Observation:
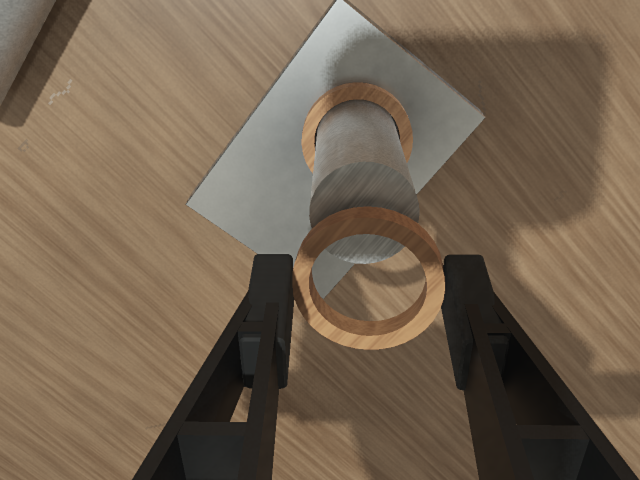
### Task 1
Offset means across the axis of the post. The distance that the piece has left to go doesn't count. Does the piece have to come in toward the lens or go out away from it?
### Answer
in
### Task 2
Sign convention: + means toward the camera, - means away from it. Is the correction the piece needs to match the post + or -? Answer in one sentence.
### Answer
The correction is +.
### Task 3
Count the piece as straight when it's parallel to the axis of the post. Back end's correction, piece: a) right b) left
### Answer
a
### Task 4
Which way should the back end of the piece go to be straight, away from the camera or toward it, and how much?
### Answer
Toward the camera, 2.0 degrees.
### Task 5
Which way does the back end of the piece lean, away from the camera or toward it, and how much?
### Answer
Away from the camera, 2.0 degrees.
